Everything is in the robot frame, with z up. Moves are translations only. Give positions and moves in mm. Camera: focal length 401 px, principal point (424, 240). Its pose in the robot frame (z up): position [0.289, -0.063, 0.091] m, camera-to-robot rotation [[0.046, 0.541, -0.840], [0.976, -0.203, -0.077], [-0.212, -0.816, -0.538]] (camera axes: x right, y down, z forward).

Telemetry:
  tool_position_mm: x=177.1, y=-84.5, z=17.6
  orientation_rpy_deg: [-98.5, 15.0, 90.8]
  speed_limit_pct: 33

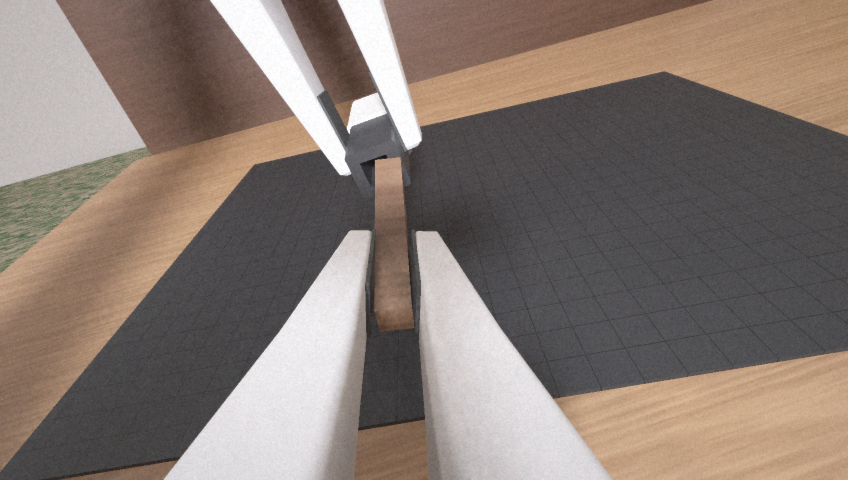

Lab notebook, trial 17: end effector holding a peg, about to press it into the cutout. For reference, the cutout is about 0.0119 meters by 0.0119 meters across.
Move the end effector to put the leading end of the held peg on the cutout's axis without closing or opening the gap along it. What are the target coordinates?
x=177.1, y=-89.4, z=17.2

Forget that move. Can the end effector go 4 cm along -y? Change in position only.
x=0.0, y=-40.0, z=0.0
